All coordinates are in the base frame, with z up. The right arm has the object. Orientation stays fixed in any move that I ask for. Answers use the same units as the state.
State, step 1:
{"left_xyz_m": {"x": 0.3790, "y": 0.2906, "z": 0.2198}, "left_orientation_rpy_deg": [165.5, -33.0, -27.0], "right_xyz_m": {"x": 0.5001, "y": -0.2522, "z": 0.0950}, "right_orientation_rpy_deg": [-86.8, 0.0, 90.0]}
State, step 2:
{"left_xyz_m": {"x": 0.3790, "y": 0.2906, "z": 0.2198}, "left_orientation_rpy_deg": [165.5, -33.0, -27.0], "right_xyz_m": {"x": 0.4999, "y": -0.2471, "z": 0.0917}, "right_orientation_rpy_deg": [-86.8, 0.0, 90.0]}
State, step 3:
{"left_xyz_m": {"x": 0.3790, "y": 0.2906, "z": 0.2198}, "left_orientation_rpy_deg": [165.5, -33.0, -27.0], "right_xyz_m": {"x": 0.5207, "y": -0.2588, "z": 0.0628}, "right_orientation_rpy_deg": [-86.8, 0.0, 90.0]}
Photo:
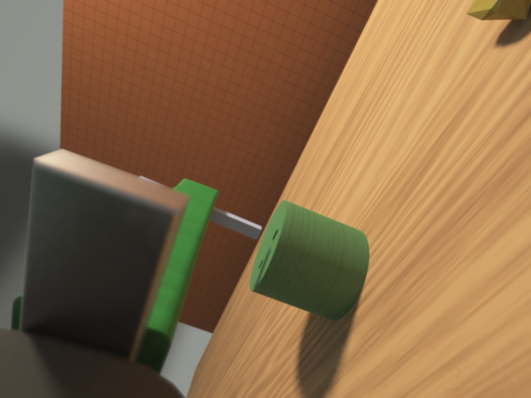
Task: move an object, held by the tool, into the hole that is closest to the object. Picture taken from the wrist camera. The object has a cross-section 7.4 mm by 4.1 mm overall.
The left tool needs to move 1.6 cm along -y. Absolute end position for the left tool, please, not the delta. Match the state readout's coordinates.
{"x": 0.3790, "y": 0.2746, "z": 0.2198}
